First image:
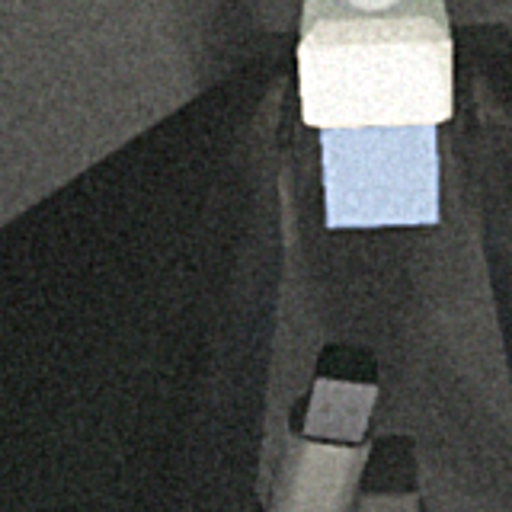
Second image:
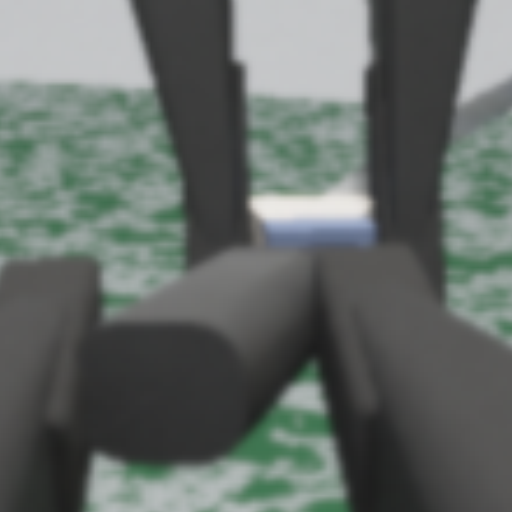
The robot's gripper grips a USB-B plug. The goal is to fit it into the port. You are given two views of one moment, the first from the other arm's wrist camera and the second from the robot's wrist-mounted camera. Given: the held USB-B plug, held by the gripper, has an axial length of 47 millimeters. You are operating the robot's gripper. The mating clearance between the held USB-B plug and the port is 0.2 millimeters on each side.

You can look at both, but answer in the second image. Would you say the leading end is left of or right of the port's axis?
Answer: left
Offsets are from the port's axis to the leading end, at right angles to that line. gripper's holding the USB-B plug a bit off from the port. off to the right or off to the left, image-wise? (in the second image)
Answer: to the left
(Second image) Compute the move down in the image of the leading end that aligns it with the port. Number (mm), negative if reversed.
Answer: 3.1
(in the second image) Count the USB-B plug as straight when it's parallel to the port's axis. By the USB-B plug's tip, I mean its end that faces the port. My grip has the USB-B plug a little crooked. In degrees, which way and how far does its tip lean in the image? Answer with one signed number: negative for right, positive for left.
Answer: -14°
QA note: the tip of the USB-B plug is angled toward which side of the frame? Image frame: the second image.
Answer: Right
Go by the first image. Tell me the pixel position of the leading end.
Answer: [348, 361]
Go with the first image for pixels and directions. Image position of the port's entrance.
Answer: [381, 195]
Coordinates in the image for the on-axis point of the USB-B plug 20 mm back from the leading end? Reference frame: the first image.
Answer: [321, 454]
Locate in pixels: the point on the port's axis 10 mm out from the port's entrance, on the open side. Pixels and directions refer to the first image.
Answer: [383, 260]
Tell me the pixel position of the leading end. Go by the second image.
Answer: [291, 284]
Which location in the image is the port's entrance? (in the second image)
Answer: [323, 278]
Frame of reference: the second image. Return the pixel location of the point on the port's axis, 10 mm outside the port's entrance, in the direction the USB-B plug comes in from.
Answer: [331, 292]
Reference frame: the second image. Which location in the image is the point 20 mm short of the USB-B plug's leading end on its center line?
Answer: [247, 320]
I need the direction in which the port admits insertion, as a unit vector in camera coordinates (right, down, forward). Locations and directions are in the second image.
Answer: [-0.01, -0.17, 0.99]
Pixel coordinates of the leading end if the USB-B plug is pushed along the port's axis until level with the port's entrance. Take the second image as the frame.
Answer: [277, 251]
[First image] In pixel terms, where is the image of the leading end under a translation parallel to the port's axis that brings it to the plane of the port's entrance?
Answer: [337, 213]
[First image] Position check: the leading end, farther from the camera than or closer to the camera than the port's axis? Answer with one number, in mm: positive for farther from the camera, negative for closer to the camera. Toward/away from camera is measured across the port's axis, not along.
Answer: -3.2
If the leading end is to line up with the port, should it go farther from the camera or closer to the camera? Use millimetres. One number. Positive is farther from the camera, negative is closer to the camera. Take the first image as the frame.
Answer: 3.2
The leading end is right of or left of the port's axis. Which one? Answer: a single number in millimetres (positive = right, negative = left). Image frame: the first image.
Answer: -5.3
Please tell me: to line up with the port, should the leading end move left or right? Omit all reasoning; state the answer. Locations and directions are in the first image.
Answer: right
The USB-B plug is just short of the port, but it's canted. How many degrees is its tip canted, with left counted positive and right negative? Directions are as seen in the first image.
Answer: -14°
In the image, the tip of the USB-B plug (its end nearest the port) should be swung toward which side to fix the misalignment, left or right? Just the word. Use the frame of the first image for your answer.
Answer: left
